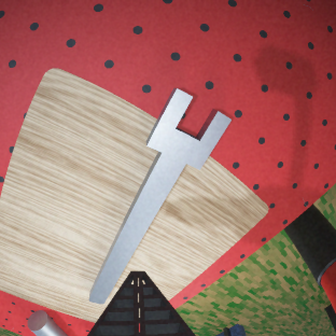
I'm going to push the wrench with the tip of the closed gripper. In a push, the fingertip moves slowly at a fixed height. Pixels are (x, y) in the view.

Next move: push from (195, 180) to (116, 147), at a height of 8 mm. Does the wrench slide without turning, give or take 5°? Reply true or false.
false
